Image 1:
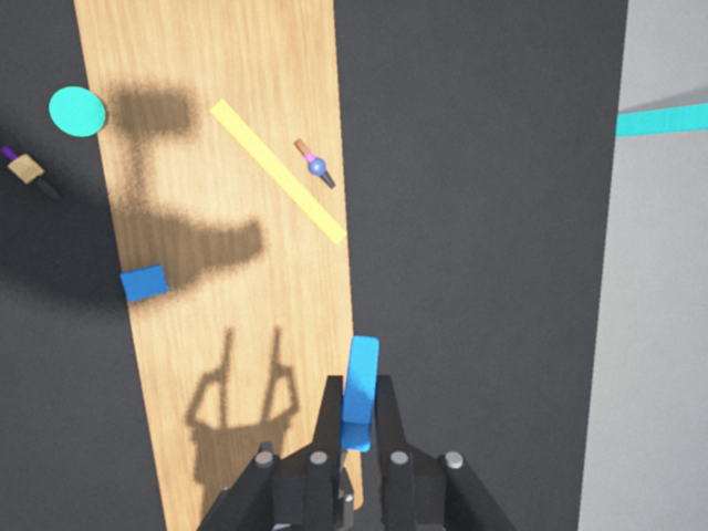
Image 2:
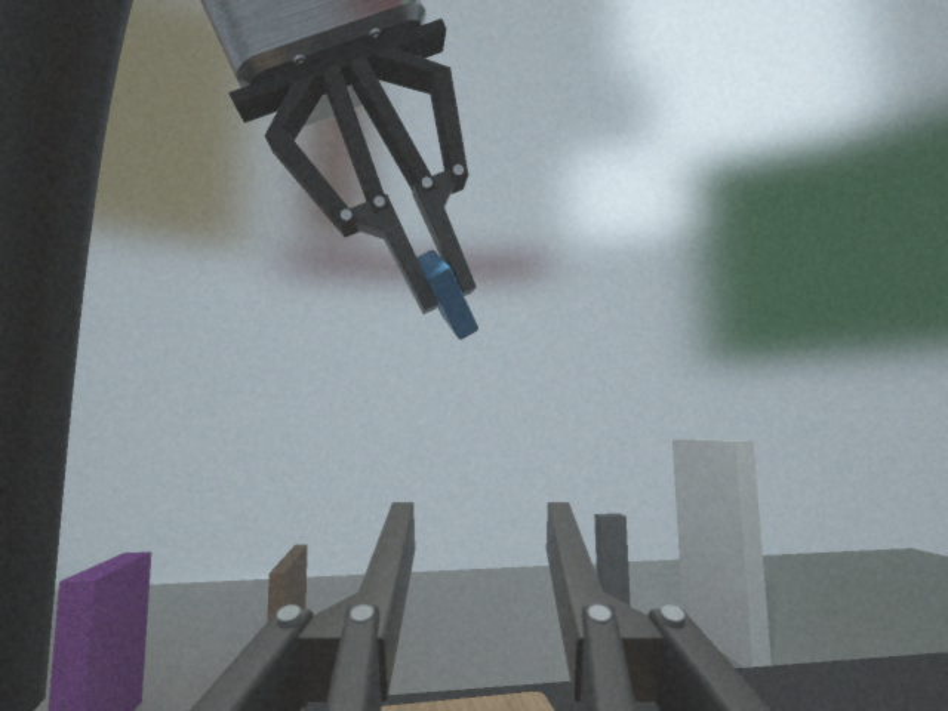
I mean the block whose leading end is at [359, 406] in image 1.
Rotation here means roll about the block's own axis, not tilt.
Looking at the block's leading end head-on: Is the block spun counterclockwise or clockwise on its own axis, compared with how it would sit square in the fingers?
counterclockwise
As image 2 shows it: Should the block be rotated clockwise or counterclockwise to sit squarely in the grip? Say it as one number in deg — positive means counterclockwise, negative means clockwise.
-6
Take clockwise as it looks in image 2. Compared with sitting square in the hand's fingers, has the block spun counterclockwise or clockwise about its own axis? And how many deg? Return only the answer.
6° counterclockwise
